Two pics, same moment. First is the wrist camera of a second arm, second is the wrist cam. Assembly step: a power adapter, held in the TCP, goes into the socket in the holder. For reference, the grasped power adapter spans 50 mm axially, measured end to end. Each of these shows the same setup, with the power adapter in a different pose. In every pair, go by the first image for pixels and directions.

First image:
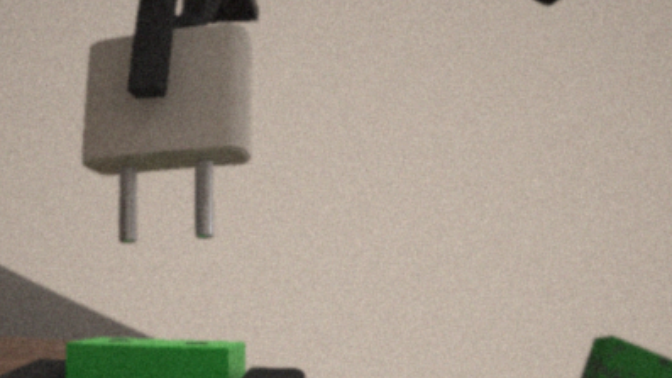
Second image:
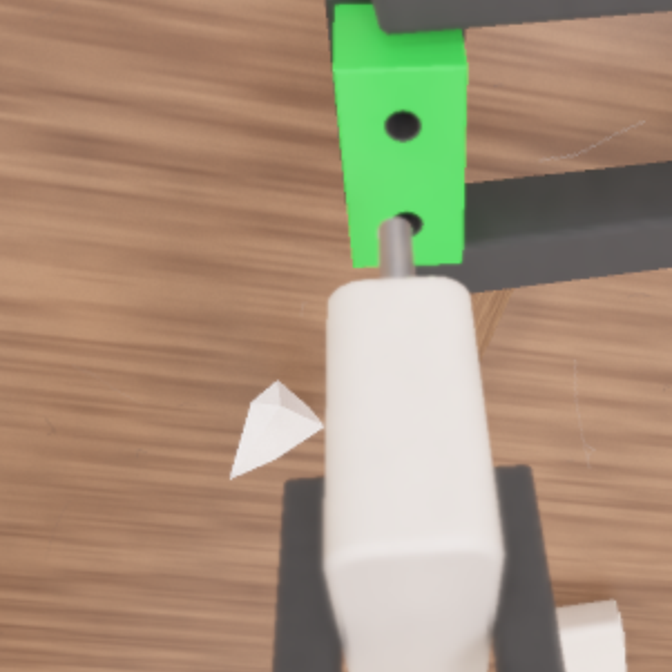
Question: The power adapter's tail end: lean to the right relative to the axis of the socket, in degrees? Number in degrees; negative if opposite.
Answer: -3

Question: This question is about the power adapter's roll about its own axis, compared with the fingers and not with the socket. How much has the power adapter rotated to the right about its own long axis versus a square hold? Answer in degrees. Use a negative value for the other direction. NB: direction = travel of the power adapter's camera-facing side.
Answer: 0

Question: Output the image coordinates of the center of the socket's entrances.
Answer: [157, 342]

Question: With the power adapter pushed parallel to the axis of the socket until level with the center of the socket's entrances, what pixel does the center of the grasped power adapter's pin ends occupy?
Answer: [163, 341]

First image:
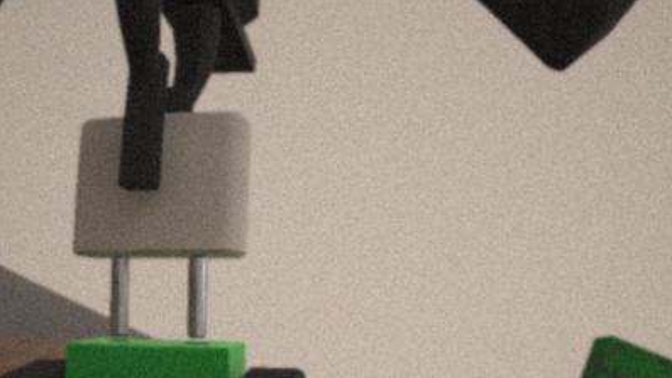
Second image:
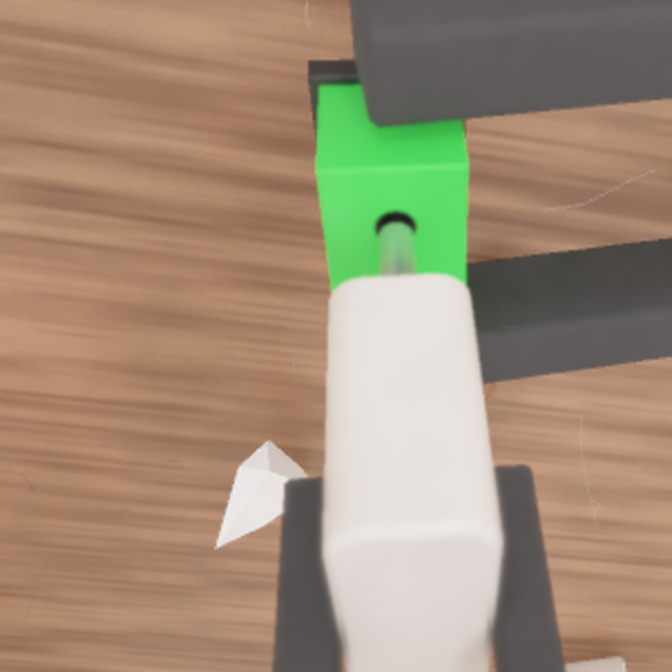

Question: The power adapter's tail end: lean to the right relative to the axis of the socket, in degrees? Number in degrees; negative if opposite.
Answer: 0

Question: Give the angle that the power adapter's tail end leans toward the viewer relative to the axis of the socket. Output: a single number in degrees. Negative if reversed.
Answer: 0

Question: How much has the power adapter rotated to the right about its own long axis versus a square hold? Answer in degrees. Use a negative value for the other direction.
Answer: 0

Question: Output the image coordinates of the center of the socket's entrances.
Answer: [157, 342]

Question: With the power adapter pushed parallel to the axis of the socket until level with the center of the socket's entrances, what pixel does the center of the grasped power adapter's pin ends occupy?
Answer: [157, 342]

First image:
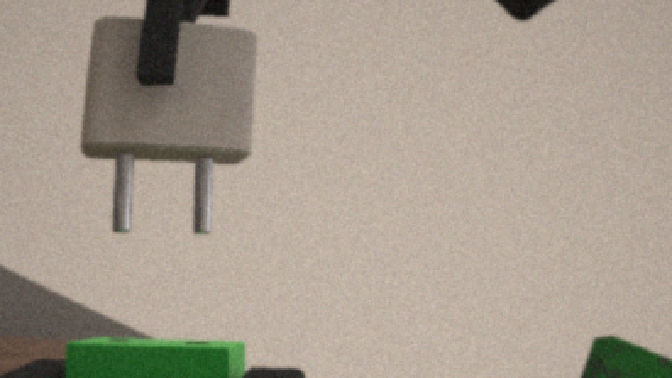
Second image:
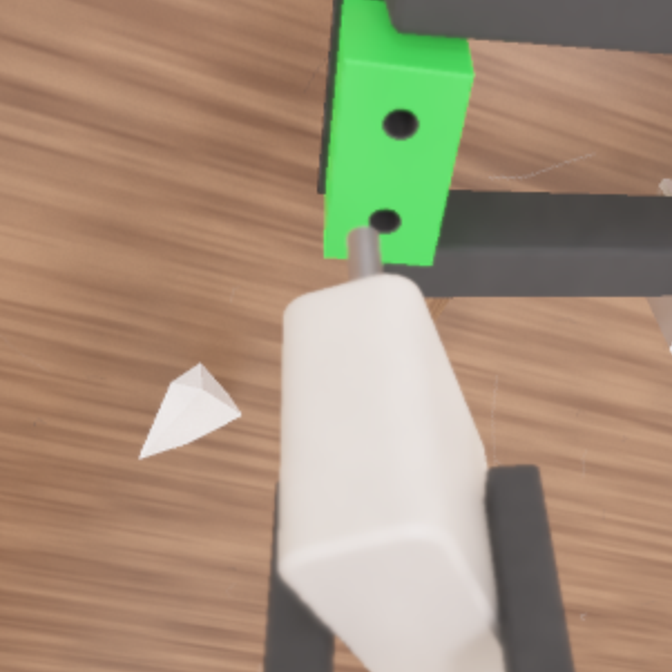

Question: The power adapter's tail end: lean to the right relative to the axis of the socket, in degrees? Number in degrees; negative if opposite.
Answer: -1

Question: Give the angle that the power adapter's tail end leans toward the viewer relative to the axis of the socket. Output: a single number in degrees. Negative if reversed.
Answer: +2

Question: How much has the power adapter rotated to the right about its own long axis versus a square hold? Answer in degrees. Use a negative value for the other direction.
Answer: +15

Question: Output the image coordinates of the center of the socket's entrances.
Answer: [157, 342]

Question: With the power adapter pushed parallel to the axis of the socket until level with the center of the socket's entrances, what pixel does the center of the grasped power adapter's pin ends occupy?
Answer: [159, 341]

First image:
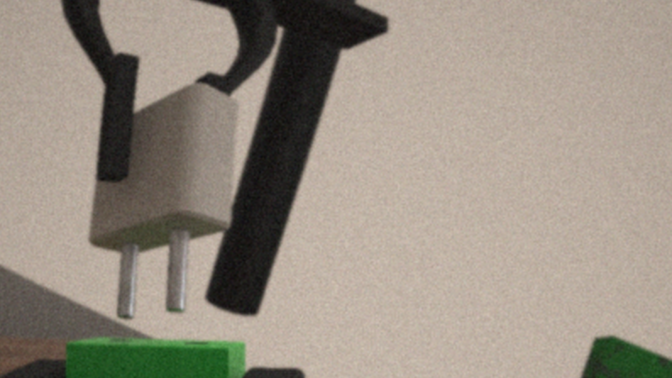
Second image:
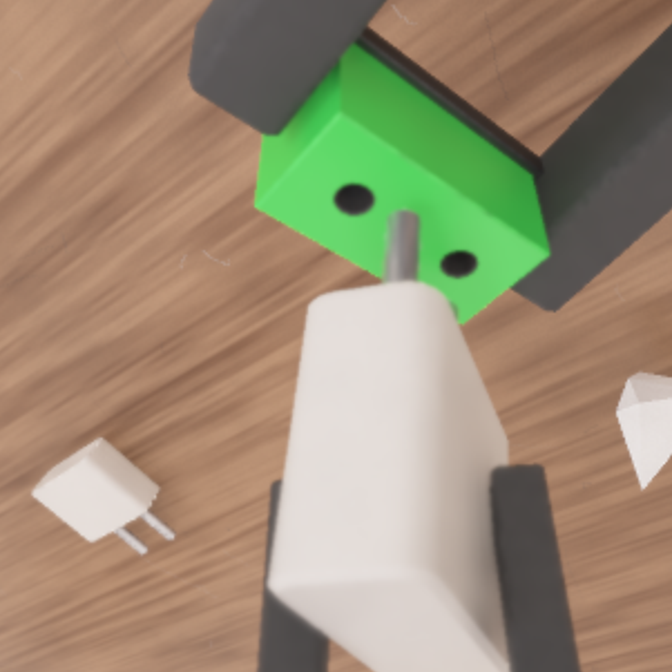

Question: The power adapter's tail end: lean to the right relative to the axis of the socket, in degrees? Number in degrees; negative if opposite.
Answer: +2

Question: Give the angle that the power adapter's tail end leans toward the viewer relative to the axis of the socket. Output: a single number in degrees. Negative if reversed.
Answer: -9

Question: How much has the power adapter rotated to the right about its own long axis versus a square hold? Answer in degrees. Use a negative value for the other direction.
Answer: +16

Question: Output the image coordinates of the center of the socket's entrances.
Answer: [157, 342]

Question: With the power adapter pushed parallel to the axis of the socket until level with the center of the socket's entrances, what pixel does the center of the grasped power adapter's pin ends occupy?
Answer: [148, 342]
